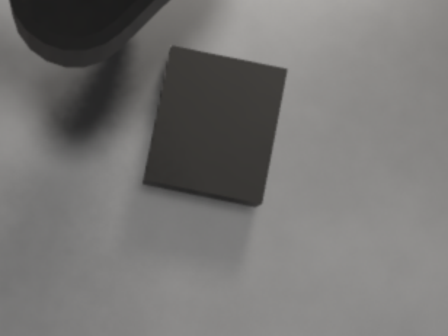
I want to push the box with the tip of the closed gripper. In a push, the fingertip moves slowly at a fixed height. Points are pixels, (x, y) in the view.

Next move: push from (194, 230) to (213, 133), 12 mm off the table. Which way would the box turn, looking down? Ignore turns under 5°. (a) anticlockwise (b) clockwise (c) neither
c
